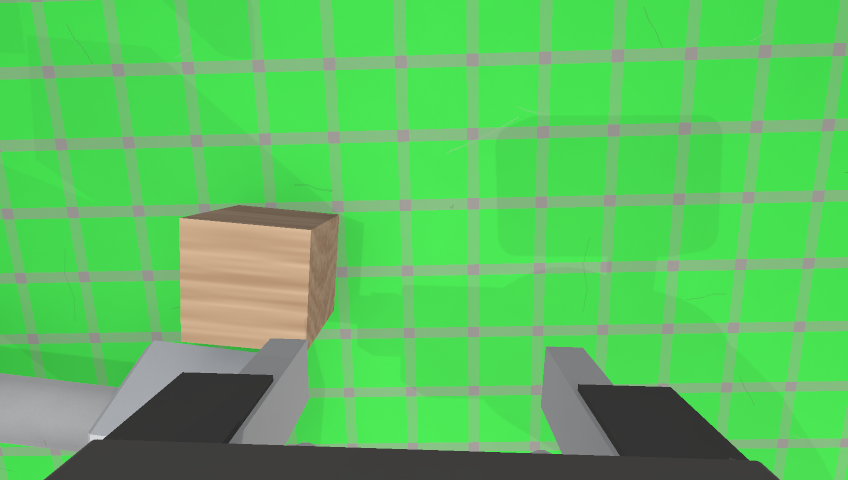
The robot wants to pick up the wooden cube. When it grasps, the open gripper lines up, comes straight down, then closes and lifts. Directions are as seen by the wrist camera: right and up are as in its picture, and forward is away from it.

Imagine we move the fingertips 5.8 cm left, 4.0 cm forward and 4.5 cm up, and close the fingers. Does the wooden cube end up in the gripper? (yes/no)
yes
